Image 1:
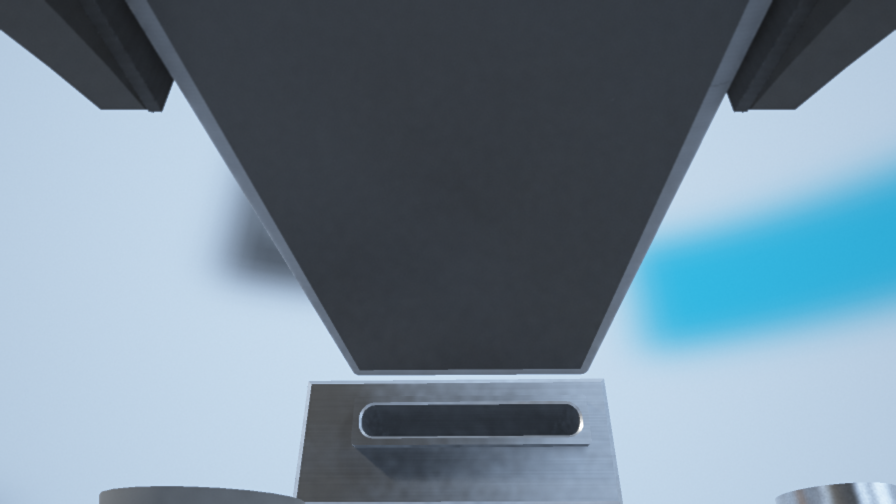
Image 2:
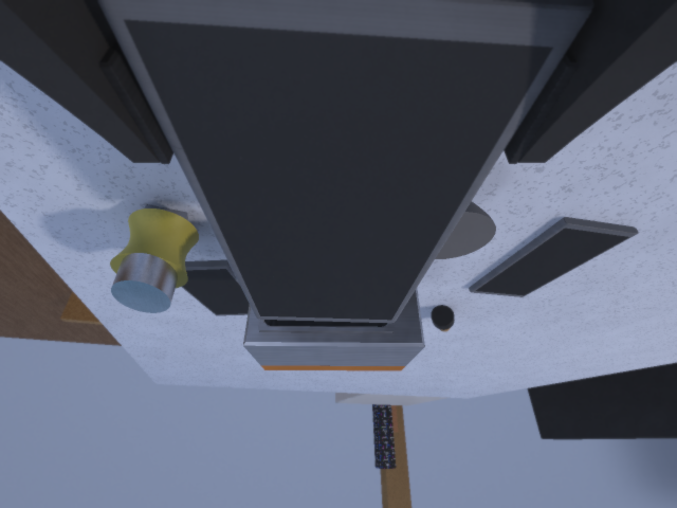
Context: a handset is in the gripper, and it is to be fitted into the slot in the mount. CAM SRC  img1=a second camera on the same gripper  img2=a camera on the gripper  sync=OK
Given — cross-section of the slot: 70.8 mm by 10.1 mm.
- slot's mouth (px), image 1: (470, 419)
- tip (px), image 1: (469, 363)
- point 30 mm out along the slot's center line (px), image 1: (471, 391)
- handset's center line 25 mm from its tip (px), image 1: (467, 328)
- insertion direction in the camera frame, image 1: [0.03, 0.52, 0.85]
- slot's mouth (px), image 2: (326, 317)
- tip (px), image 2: (326, 314)
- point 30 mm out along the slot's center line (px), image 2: (326, 296)
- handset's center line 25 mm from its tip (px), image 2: (327, 293)
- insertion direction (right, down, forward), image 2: [-0.03, 0.52, 0.86]
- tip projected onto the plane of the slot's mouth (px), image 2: (326, 332)
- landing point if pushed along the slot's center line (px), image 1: (468, 393)
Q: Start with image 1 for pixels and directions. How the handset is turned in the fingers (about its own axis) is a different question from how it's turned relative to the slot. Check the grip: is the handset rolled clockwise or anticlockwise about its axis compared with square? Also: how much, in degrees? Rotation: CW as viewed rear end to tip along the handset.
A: 0.7 degrees clockwise
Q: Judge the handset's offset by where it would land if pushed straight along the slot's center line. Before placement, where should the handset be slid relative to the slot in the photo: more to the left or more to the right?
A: It should be slid more to the right.
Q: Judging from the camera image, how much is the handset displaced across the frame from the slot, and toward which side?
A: 0.8 mm toward the left
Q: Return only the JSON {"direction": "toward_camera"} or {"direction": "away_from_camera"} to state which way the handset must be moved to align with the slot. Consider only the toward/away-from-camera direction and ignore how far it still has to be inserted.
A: {"direction": "toward_camera"}
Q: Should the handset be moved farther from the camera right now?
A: No
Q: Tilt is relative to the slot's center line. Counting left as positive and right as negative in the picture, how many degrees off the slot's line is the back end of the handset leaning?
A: 1.6°
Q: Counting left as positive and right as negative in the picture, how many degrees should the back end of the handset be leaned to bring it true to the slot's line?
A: -1.6°
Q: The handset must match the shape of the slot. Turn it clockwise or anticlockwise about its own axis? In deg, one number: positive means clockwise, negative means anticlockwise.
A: -0.7
